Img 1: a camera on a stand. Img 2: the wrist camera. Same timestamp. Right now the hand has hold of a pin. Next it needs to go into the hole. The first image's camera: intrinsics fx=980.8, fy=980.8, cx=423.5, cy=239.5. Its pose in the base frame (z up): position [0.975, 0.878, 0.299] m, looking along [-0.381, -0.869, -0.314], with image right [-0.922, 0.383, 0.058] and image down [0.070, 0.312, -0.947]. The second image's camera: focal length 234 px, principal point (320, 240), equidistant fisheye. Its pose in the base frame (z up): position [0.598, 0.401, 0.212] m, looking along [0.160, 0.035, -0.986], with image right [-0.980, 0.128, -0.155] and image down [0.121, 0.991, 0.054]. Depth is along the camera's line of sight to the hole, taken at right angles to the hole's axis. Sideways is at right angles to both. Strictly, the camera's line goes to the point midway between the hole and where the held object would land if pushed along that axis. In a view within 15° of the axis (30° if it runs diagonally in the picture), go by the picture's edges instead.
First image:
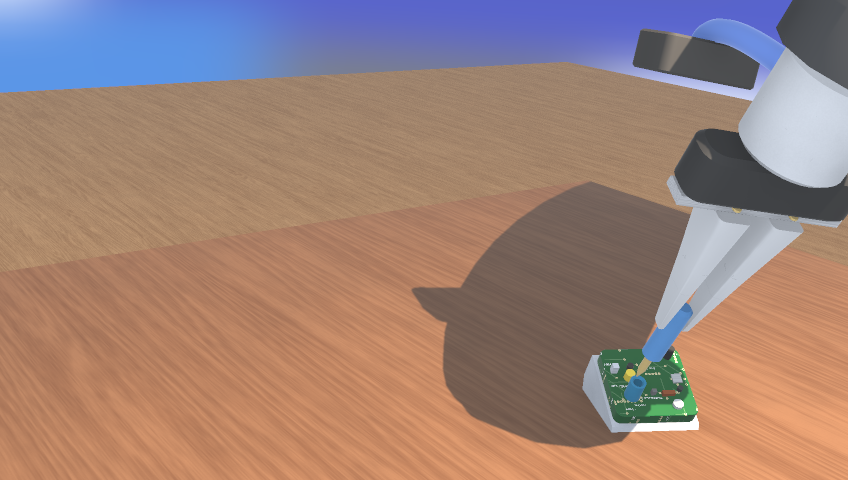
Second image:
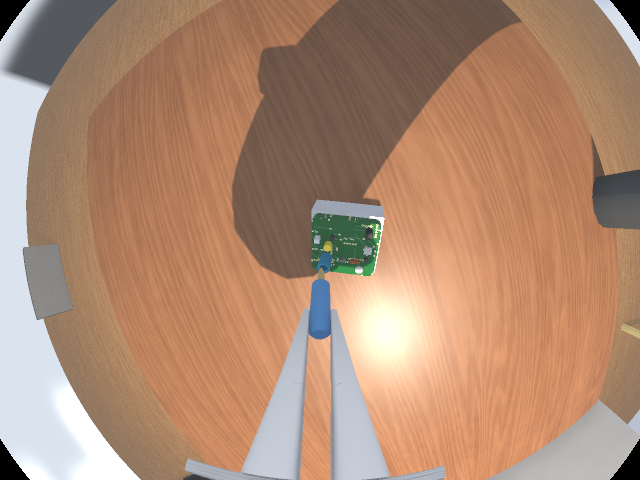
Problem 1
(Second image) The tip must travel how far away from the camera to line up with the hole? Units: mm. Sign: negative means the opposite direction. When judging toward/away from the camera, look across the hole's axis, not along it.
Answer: 2.3
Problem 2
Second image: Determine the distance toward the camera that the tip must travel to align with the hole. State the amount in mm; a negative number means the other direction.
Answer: -2.3
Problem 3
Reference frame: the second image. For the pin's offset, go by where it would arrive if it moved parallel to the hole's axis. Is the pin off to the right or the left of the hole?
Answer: It's off to the left.
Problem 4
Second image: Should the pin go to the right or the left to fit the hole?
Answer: It should go to the right.
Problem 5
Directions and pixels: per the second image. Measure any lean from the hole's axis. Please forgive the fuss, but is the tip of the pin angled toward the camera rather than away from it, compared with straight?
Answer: No
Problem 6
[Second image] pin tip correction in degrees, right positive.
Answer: 9
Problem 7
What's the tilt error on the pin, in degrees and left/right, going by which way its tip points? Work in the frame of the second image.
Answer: 9° left
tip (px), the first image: (636, 376)
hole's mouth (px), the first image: (638, 381)
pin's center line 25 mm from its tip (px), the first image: (654, 350)
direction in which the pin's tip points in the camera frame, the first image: [-0.28, 0.71, 0.65]
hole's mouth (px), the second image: (323, 268)
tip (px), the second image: (321, 267)
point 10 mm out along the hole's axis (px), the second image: (321, 276)
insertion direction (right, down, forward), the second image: [0.19, -0.52, 0.83]
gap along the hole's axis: 2.4 mm
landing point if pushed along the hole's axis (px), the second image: (321, 265)
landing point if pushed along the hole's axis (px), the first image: (635, 378)
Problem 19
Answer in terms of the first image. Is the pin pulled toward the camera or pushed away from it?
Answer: pushed
